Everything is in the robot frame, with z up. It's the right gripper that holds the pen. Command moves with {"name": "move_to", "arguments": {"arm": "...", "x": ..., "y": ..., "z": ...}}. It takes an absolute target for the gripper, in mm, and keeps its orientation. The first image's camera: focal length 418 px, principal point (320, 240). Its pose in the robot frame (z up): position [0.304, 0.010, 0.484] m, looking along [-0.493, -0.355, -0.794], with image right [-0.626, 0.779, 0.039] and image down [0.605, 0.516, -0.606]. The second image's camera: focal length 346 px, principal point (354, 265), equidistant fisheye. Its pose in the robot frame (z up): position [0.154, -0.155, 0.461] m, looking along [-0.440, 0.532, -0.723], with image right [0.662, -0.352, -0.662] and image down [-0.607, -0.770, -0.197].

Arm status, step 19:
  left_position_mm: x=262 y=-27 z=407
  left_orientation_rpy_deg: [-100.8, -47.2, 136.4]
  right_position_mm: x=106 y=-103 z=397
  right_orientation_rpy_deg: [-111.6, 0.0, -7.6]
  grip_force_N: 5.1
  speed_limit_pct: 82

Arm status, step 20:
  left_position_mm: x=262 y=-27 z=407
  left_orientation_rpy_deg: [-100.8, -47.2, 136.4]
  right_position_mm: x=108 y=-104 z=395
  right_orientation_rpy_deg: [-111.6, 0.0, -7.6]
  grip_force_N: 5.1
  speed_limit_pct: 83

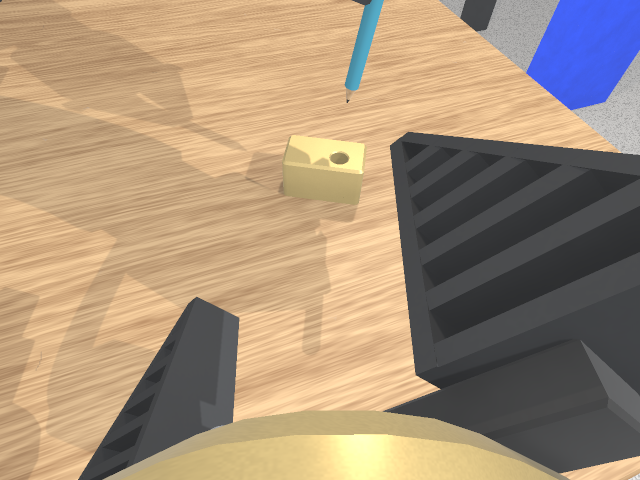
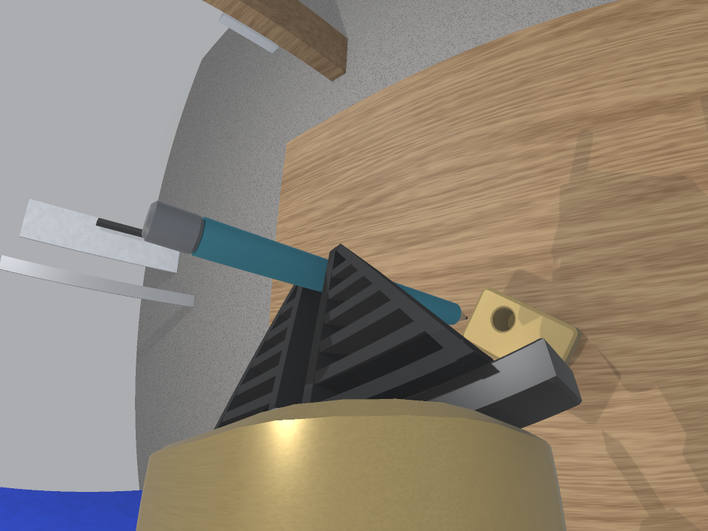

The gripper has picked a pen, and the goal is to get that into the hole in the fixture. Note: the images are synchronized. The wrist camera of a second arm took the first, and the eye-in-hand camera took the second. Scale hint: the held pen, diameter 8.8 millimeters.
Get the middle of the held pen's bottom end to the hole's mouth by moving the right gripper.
{"name": "move_to", "arguments": {"arm": "right", "x": 111, "y": -104, "z": 352}}
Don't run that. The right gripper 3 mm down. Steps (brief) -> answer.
Now at x=108 y=-104 z=395
Move by x=0 y=0 z=-3
x: 108 + 0 = 108
y: -104 + 0 = -104
z: 395 - 3 = 392
Final answer: {"name": "move_to", "arguments": {"arm": "right", "x": 108, "y": -104, "z": 392}}
